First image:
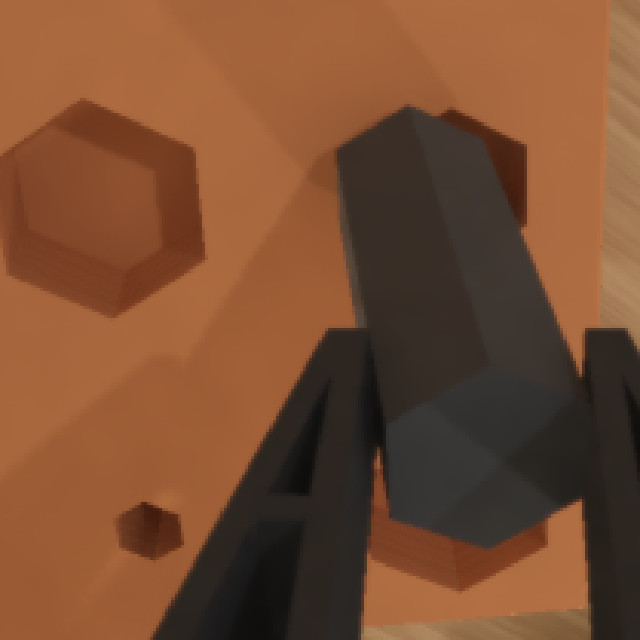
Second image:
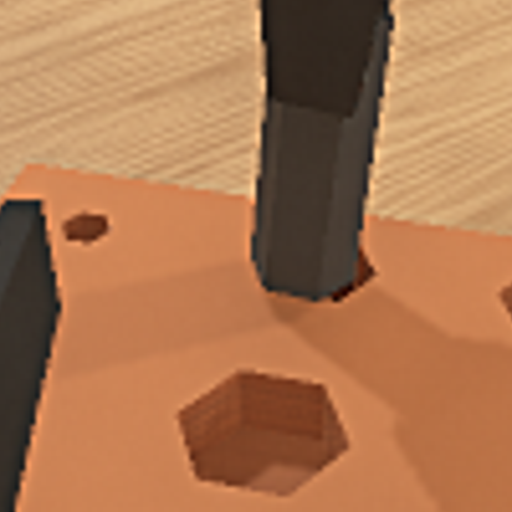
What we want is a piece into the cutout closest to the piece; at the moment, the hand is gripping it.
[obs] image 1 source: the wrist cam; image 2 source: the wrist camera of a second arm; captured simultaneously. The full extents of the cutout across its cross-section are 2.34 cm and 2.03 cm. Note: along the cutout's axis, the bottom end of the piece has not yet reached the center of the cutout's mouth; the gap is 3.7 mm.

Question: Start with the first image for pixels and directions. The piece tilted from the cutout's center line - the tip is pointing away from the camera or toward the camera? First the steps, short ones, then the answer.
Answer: Tip at (409, 181)
50 mm back along its center line: (473, 404)
If it were straight, that would be at (447, 373)
The difference has a component of 36.8 px away from the camera
At about 8.69 px/mm, that's 36.8 / 8.69 = 4.2 mm
Its rear end leans asin(4.2 / 50) = 5° that way, so its tip points toward the camera
Final answer: Toward
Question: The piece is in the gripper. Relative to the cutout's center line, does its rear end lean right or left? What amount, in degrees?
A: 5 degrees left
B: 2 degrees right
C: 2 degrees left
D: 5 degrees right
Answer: B
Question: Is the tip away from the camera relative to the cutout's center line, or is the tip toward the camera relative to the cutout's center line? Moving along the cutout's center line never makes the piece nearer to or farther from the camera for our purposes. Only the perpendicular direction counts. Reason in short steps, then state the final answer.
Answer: The first image: tip at (409, 181), cutout at (452, 189)
The second image: tip at (301, 268), cutout at (322, 266)
Let g be the gap along the axis, d the offset away from the first image's camera, and s the offset to the right in the first image
s ≈ -5.3 mm
In the first image it looks -2.5 mm out along the axis: 0.39 g + 0.92 d + 0.04 s = -2.5
In the second image it looks -0.5 mm out along the axis: 0.77 g - 0.01 d + 0.63 s = -0.5
Solving: g = 3.6 mm, d = -4.0 mm
Final answer: Toward
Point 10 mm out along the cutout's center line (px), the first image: (460, 219)
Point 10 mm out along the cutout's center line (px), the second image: (323, 228)
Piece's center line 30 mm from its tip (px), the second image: (317, 144)
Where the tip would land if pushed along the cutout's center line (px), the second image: (301, 282)
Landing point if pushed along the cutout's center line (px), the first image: (407, 171)
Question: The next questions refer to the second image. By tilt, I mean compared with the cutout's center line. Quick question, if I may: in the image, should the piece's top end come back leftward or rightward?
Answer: It should come back 5° leftward.
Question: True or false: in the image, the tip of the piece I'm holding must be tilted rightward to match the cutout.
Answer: True
